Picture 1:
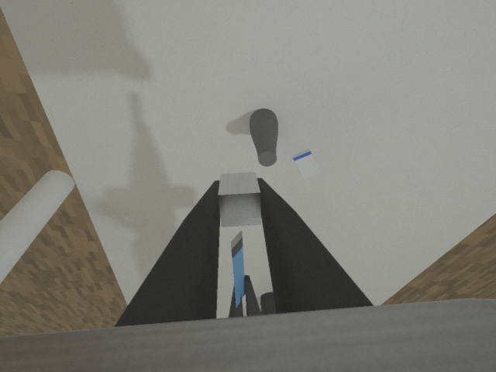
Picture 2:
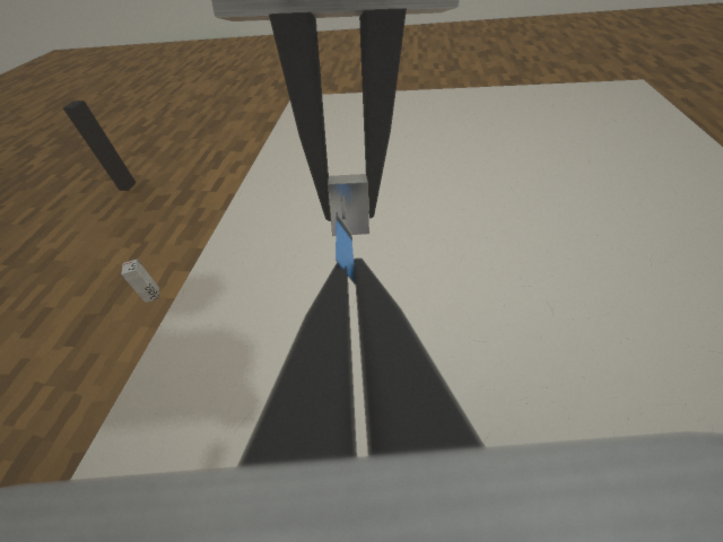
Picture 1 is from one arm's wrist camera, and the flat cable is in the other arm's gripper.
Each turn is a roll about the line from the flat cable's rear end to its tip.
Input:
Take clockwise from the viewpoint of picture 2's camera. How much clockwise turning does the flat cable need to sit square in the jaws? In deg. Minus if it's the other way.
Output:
31

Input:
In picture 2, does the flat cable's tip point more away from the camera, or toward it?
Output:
away

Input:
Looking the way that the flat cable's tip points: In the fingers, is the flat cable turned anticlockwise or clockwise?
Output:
anticlockwise

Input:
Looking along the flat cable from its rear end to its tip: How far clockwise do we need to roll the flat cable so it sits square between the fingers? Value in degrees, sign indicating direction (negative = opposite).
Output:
31

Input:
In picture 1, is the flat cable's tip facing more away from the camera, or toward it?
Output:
toward
